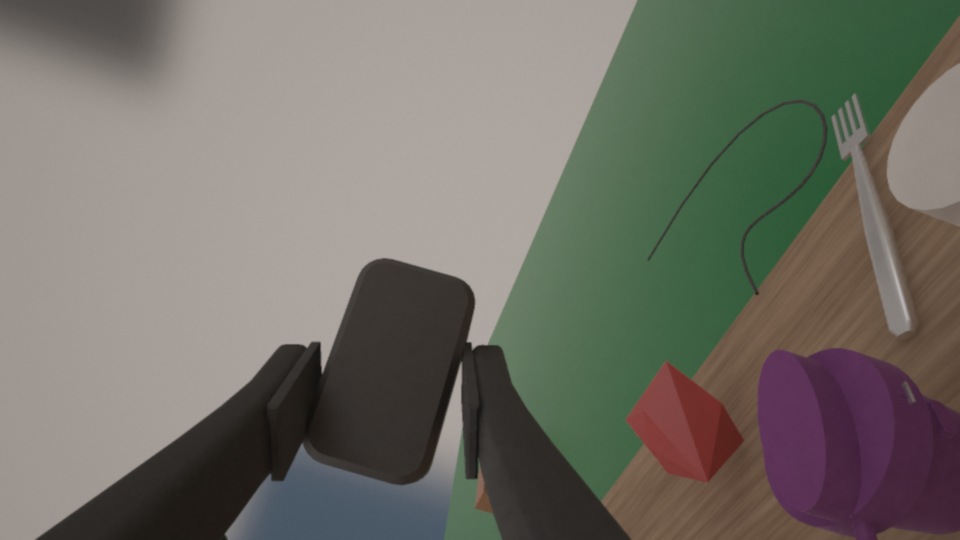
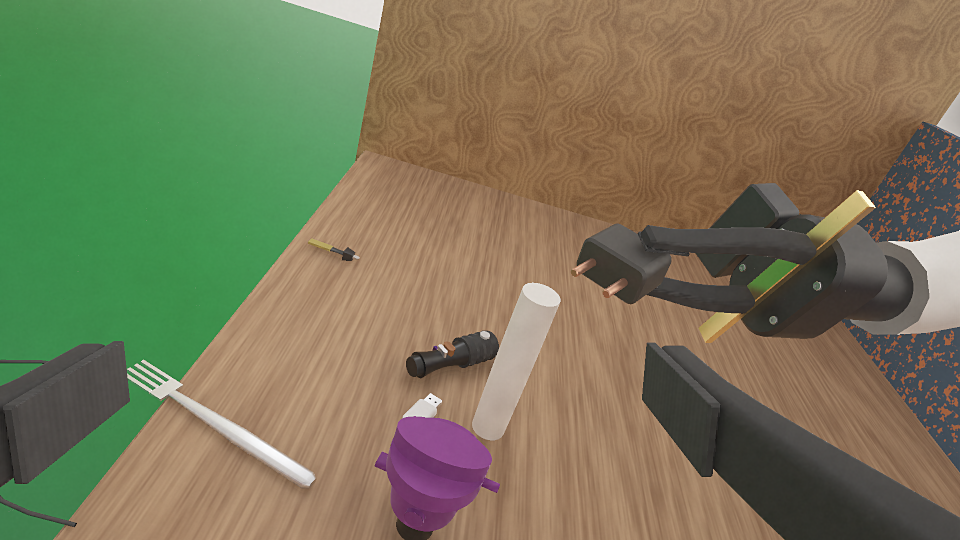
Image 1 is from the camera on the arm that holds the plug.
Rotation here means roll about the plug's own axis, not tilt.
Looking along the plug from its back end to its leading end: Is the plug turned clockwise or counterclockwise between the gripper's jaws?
Clockwise
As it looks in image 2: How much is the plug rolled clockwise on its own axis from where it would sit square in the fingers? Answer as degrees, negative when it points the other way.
-15.8
